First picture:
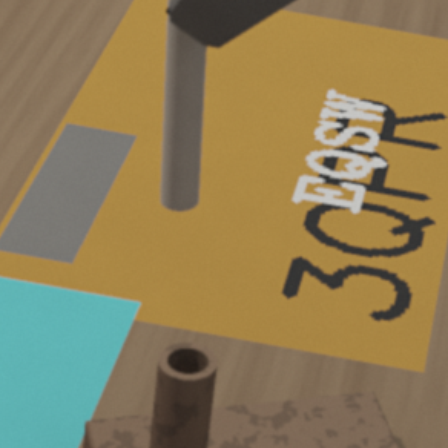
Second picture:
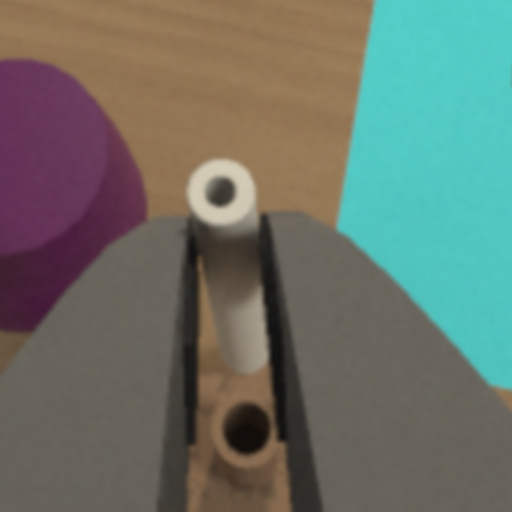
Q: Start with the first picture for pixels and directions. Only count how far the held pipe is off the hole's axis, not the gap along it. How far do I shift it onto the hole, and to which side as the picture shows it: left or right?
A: 4.5 mm to the right
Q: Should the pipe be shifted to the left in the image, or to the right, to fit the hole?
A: It should be shifted to the right.
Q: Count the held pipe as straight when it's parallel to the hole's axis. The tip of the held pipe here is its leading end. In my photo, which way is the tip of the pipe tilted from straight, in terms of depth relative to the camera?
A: Away from the camera
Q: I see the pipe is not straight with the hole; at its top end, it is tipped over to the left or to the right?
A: It is tipped to the left.
